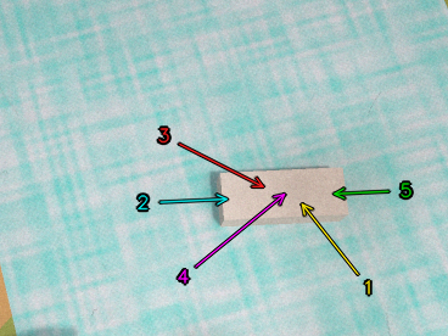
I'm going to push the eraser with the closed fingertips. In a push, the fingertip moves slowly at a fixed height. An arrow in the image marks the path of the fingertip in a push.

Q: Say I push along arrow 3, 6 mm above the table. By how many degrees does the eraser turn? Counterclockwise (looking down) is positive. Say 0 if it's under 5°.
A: 28
